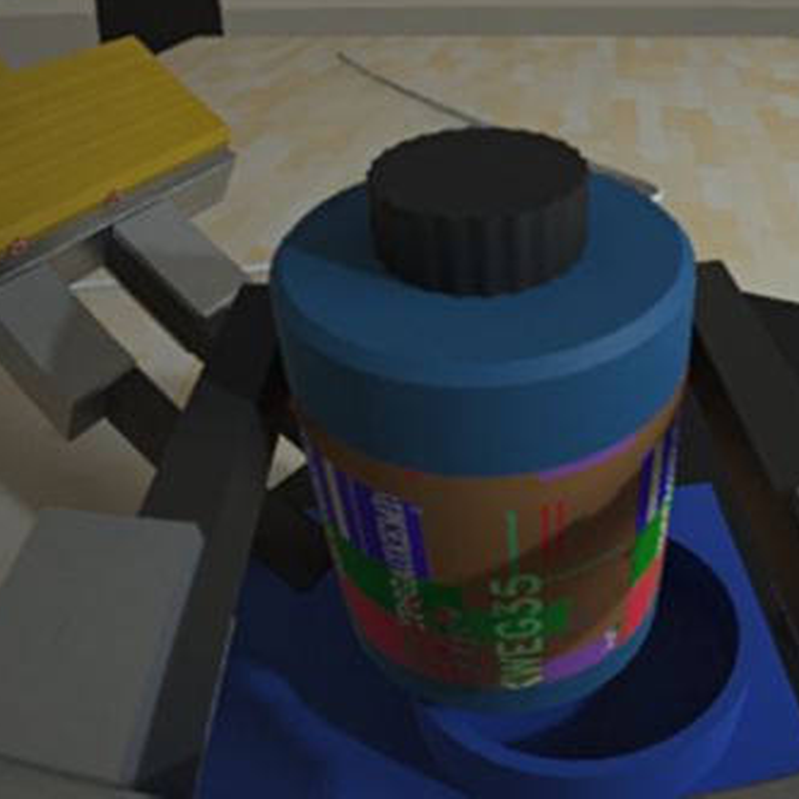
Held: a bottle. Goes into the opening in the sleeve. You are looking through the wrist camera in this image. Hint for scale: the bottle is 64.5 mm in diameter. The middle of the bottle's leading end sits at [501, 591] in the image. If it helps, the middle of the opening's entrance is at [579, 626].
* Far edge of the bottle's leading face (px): [503, 492]
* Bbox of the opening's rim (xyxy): [419, 518, 738, 761]
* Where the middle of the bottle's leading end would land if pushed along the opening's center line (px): [503, 605]
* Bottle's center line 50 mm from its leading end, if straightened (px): [489, 419]
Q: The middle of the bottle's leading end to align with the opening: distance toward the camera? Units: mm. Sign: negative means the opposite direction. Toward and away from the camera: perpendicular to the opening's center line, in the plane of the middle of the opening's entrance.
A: 6.7
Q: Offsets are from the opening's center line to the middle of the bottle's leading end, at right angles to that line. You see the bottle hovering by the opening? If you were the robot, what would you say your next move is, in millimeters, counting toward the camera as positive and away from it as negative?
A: +6.7 mm
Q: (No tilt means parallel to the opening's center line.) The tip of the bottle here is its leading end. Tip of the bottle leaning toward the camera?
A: No
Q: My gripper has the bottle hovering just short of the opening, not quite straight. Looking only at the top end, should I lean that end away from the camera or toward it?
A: Away from the camera.
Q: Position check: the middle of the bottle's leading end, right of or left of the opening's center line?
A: Left
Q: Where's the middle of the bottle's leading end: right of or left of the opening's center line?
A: Left
